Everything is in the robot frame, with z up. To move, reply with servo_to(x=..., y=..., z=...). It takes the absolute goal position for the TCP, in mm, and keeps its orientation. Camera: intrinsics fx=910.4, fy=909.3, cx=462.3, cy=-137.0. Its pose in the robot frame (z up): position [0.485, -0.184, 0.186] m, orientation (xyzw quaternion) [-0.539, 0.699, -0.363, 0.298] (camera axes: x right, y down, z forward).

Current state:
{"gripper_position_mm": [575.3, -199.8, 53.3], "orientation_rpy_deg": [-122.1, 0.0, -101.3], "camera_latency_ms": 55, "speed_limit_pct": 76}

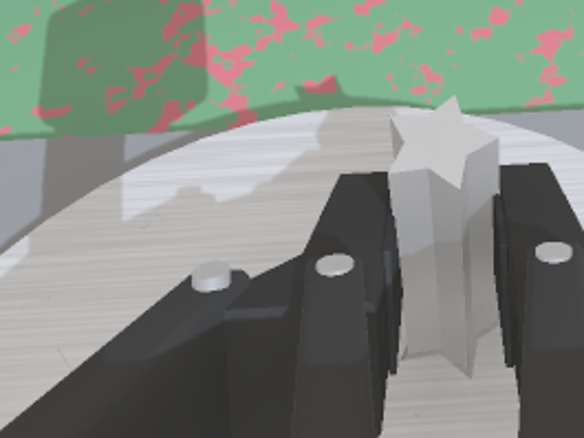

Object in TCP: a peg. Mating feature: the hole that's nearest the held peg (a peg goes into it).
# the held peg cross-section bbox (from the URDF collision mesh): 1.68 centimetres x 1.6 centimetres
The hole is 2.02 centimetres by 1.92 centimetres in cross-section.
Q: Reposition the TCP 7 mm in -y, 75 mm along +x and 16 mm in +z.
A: servo_to(x=650.3, y=-206.8, z=69.3)
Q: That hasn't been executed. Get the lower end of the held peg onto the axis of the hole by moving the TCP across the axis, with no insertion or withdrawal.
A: servo_to(x=575.3, y=-199.8, z=53.3)
